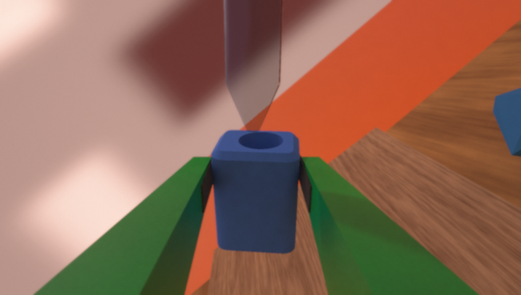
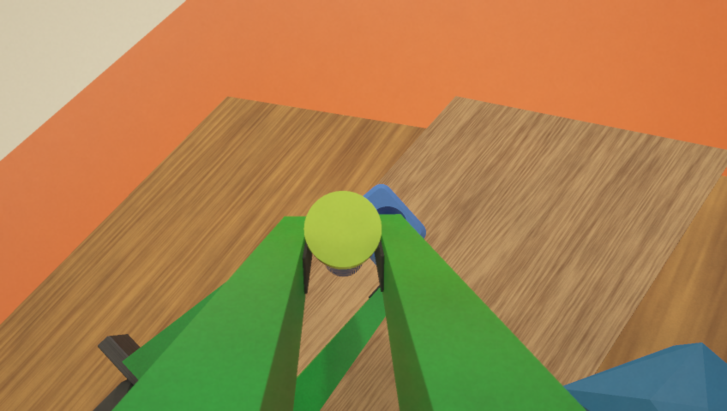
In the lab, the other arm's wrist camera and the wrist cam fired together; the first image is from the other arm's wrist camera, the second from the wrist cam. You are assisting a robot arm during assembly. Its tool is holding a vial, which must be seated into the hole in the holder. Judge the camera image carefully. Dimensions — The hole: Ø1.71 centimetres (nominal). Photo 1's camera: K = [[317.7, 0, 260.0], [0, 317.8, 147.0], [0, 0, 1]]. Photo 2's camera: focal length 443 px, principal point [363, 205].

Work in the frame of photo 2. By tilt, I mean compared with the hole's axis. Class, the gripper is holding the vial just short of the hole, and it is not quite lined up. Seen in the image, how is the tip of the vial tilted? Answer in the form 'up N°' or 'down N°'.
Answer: down 2°
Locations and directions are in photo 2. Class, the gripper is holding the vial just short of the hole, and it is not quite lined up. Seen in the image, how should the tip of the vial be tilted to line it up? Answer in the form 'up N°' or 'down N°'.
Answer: up 2°
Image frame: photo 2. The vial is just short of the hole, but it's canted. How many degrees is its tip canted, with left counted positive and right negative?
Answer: +4°
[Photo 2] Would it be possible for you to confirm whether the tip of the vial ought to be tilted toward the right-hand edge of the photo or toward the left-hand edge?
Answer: It ought to be tilted toward the right-hand edge.
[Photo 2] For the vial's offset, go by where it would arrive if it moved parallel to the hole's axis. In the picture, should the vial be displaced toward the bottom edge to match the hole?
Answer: No
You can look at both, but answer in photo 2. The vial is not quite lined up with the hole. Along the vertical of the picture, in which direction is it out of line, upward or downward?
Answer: Downward
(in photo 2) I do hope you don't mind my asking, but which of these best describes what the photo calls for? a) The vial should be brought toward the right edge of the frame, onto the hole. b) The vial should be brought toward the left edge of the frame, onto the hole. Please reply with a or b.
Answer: a
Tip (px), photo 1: [252, 130]
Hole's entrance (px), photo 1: [260, 140]
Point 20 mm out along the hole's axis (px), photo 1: [260, 87]
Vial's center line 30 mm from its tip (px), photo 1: [253, 21]
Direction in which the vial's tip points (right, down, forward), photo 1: [-0.01, 0.94, 0.34]
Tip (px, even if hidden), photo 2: [343, 259]
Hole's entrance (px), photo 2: [387, 225]
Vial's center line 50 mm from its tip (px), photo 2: [343, 242]
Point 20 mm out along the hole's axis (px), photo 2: [389, 218]
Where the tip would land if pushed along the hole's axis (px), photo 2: [345, 261]
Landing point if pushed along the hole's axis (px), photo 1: [253, 169]
